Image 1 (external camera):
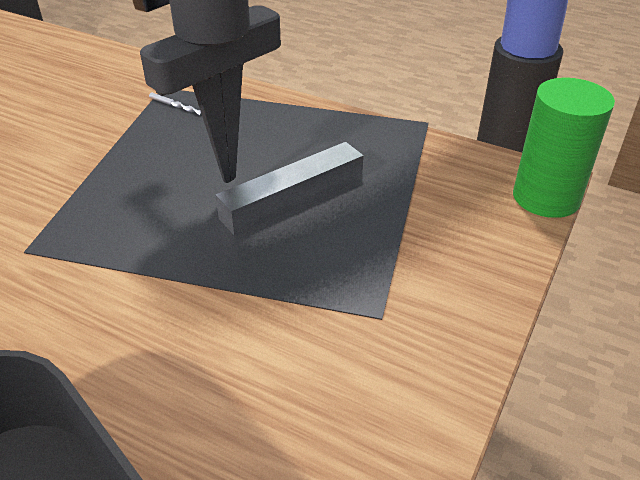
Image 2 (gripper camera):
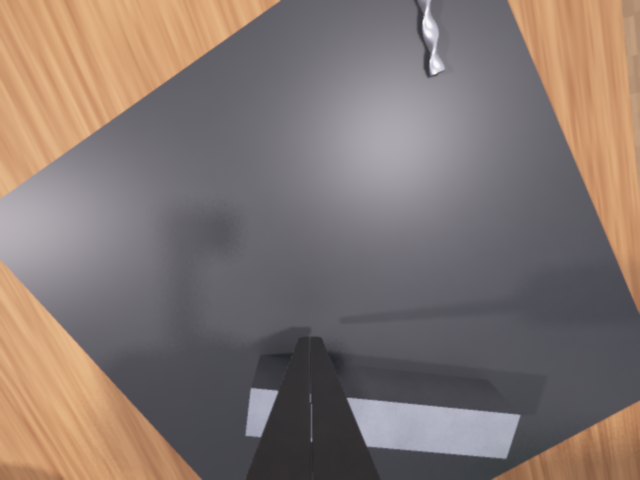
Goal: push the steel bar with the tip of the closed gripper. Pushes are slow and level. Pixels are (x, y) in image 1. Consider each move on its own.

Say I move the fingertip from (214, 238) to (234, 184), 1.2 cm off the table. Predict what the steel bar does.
It slides, and turns clockwise by about 30° (seen from above).

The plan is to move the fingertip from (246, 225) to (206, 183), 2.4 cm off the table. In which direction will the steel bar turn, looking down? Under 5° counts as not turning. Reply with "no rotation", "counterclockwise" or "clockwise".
clockwise

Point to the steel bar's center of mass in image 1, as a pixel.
(292, 186)

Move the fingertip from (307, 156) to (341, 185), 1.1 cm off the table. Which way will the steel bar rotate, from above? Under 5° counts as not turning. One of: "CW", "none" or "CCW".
CW

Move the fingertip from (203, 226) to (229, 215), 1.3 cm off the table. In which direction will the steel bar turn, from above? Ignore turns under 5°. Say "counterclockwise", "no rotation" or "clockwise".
no rotation

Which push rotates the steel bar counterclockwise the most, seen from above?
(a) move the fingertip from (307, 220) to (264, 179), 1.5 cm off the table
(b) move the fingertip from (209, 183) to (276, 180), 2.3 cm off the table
(b)
